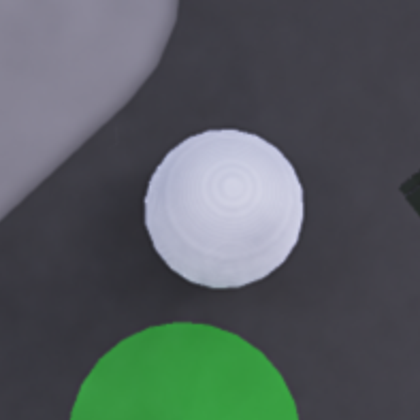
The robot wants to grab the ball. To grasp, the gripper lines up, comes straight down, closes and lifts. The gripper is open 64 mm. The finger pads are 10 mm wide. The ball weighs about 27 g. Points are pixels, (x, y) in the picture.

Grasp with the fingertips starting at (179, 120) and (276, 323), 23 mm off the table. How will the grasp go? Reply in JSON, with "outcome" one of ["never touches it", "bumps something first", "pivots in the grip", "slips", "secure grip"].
{"outcome": "secure grip"}
